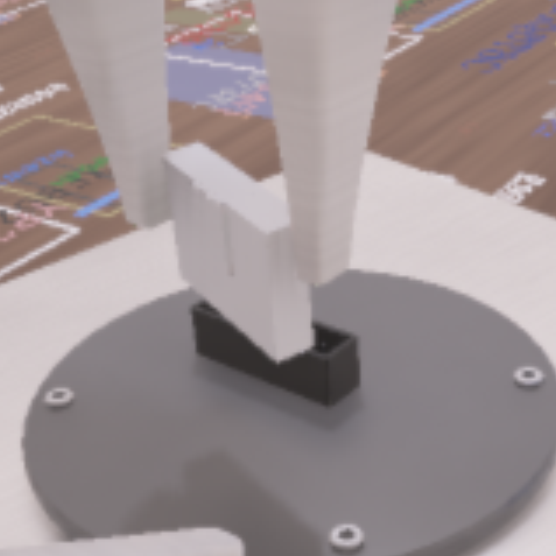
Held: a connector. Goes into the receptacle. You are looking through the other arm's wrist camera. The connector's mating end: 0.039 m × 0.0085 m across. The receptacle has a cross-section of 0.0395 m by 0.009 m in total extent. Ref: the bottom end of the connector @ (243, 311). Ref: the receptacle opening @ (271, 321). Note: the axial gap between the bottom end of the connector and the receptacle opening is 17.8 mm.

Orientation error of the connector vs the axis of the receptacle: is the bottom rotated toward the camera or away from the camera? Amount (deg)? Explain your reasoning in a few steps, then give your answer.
If it were straight, the connector would be seen about 61° from end-on
It's seen about 56° from end-on
Its top leans 61 - 56 = 5° toward the camera, so its bottom points away from the camera
=> away, 5°
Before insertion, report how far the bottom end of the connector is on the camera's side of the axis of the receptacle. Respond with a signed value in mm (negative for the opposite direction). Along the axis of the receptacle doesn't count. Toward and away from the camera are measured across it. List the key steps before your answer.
Bottom at (243, 311), receptacle at (271, 321)
Gap along the axis ≈ 17.8 mm
Pushed straight in, it lands at (251, 383)
Its miss has a component of 59.2 px toward the camera
Scale that way ≈ 2.34 px/mm
Offset = 59.2 / 2.34 = 25.3 mm
=> 25.3
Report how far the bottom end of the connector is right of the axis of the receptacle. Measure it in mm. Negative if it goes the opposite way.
-5.9
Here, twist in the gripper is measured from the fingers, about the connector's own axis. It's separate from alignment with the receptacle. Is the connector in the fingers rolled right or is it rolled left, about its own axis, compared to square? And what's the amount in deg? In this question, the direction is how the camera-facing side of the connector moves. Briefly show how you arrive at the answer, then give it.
Across its bottom, its midline runs from (225, 318) to (261, 303)
Square in the fingers, that would run from (229, 320) to (257, 301)
So it's rolled about 17° left
=> left, 17°
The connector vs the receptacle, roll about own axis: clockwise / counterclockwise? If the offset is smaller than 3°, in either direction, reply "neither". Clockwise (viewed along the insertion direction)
clockwise
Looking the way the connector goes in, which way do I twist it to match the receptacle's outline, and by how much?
Counterclockwise, 17°
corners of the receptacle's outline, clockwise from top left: (197, 306), (223, 291), (350, 337), (325, 355)
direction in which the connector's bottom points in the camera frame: [0.06, 0.83, 0.55]
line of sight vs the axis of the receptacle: 60°
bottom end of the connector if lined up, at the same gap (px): (265, 253)
